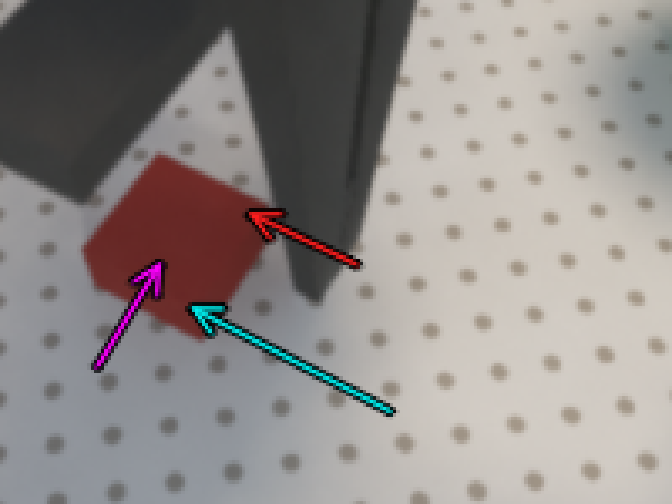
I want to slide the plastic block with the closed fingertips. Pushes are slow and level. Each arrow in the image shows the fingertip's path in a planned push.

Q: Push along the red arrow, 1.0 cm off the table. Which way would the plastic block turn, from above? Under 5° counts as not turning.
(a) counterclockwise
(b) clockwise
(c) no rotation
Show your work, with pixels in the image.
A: The push goes from (356, 264) to (251, 214).
In the image, it goes mostly left.
The center of mass is at (179, 245). Projected to the push's height, it's at (178, 239).
The push's line passes above the center of mass.
Pushing left, above the center of mass, turns it counterclockwise.
Answer: a
